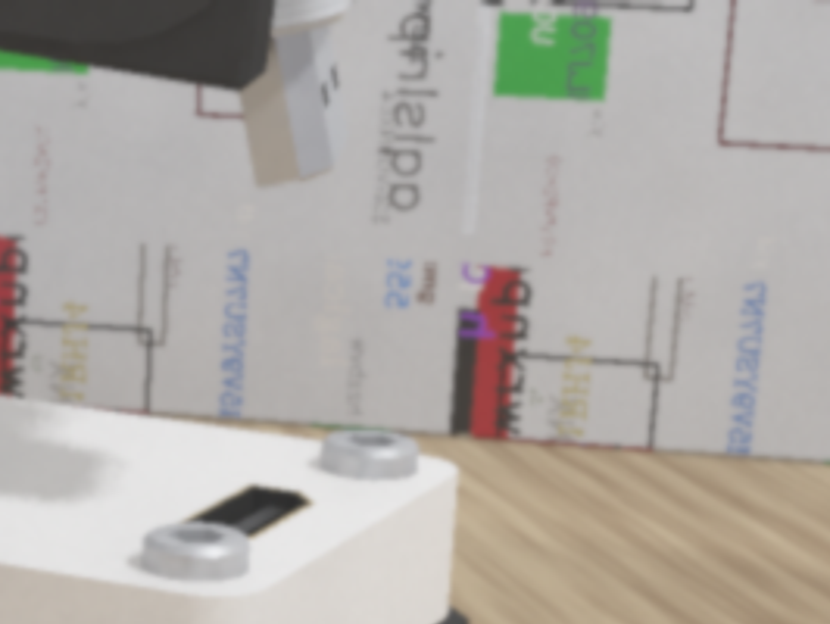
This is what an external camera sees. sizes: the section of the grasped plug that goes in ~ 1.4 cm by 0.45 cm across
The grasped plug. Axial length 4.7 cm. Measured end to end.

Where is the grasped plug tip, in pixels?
(305, 161)

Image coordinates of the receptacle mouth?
(244, 514)

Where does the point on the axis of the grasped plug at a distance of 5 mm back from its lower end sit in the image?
(291, 80)

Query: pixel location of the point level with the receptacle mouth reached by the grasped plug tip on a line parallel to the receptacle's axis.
(284, 530)

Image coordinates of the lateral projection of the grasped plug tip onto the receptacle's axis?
(264, 151)

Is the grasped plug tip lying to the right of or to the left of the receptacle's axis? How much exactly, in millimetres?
right, 2.6 mm

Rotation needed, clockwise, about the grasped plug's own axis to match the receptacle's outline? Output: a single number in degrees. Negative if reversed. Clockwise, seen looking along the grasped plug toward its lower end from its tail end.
16

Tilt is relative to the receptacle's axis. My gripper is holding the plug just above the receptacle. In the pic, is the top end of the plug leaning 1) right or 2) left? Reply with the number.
2

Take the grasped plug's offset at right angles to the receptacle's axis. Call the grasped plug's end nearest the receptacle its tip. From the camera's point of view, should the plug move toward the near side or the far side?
Toward the far side.

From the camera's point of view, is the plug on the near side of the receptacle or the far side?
The near side.
